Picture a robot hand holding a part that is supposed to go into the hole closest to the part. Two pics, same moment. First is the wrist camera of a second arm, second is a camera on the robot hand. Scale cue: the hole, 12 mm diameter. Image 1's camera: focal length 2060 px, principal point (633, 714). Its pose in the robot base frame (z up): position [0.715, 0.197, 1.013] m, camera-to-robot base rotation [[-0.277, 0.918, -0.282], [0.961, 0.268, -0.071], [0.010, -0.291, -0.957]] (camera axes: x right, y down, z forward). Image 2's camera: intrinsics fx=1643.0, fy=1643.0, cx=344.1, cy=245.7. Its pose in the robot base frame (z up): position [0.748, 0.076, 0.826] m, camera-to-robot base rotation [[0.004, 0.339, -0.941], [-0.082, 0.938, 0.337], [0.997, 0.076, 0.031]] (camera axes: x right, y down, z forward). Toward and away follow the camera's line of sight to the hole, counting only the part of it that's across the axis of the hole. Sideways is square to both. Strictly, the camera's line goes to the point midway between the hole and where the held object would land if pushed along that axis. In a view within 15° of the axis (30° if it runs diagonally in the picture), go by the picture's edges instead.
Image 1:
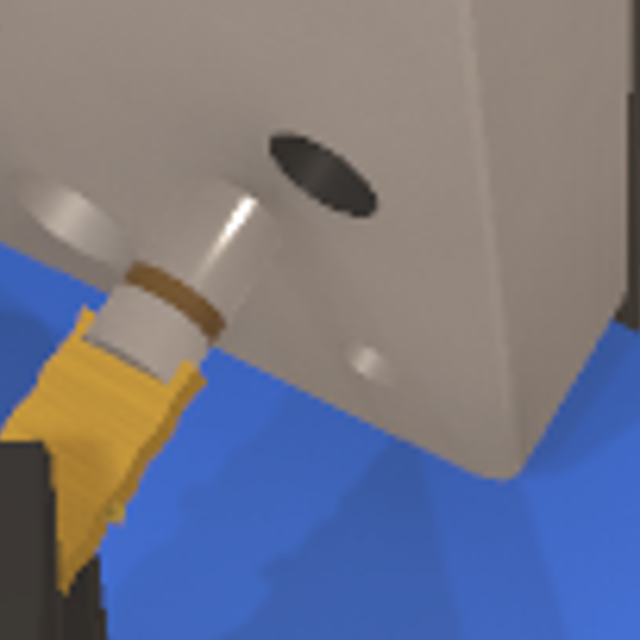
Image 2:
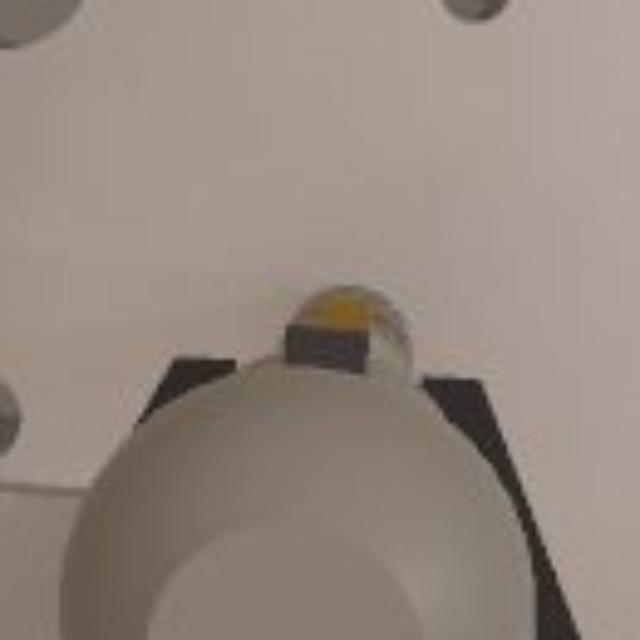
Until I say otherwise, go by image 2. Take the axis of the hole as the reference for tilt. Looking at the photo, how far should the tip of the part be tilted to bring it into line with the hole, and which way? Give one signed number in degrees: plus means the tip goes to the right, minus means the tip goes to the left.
-3°

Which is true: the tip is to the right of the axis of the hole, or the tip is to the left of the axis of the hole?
Left

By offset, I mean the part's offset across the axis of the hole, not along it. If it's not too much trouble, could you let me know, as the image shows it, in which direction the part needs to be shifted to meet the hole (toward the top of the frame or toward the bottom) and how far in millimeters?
Toward the bottom of the frame, 10 mm

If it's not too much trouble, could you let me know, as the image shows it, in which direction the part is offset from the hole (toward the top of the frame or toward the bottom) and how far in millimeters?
Toward the top of the frame, 10 mm

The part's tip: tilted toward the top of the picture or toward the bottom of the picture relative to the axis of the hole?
Down

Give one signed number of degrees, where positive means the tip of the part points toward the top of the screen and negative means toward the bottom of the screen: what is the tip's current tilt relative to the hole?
-2

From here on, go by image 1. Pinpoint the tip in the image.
(238, 206)

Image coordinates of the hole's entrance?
(323, 175)

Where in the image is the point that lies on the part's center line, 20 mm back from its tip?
(130, 368)

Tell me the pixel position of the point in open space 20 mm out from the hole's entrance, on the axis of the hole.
(214, 341)

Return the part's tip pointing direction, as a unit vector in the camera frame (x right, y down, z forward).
[0.49, -0.85, 0.20]

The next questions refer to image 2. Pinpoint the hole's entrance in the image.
(433, 450)

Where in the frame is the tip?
(347, 347)

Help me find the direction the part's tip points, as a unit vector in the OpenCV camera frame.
[0.04, -0.11, 0.99]

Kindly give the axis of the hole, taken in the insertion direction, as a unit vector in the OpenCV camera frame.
[-0.02, -0.14, 0.99]

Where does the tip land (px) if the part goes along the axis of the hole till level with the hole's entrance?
(346, 339)

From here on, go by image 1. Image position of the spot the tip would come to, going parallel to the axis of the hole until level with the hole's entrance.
(254, 182)

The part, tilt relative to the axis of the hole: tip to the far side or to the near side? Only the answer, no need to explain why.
Near side

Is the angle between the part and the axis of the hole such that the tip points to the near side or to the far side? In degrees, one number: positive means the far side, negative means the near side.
-4
